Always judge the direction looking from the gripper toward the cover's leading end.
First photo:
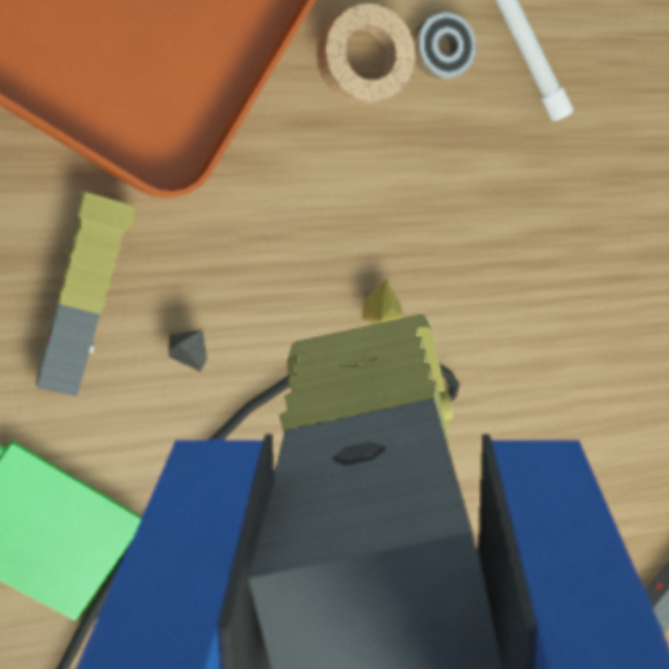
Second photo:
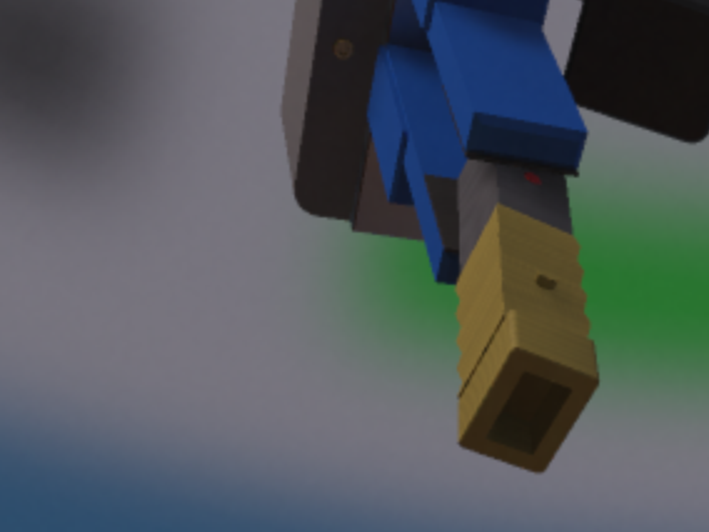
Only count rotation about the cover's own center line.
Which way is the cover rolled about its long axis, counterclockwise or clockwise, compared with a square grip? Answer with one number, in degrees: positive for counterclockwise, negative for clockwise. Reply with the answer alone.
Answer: 12
